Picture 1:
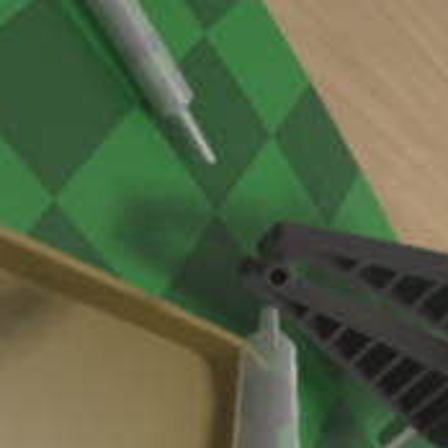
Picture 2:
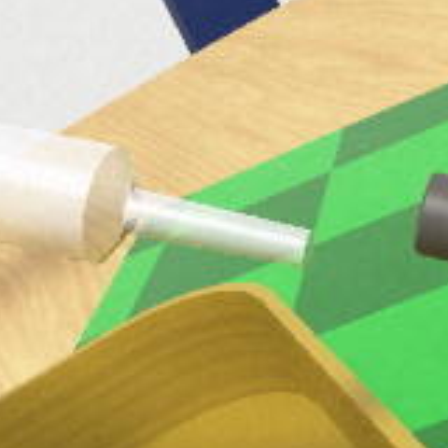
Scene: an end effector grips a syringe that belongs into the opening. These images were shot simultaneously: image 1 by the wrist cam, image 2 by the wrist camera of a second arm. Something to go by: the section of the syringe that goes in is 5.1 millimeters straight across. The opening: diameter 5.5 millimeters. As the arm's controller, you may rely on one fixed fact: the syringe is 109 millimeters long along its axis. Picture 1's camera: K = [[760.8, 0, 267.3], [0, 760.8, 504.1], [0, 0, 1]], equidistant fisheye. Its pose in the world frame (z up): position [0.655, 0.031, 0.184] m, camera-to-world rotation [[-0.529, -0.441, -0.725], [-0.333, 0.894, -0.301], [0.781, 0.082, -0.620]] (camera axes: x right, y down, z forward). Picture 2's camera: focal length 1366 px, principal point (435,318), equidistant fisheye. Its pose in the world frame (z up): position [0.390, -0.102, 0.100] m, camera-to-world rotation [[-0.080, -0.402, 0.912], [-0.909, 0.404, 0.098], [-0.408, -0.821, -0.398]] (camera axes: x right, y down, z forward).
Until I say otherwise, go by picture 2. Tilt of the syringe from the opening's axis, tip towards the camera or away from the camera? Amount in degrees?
1.8 deg towards
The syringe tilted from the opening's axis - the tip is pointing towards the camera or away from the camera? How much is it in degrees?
1.8 deg towards
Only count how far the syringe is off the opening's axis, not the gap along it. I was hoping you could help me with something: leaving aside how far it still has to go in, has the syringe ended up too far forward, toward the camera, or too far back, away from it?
forward
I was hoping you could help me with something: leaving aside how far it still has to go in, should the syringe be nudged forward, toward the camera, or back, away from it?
back
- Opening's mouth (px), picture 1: (278,276)
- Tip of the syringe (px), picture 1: (269,313)
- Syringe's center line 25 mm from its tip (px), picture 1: (267,355)
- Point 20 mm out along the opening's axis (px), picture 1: (280,306)
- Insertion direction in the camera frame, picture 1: [-0.01, -0.65, 0.76]
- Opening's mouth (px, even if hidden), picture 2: (424,212)
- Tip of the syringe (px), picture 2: (308,249)
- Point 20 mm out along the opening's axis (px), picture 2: (248,175)
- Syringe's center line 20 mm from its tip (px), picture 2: (139,213)
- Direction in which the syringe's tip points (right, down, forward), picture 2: [0.97, 0.22, -0.13]
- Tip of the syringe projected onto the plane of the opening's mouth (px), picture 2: (409,271)
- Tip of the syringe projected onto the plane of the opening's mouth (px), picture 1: (268,296)
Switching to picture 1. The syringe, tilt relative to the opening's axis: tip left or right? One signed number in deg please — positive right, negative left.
1.5
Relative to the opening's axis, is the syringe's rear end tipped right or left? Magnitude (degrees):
1.5 deg left
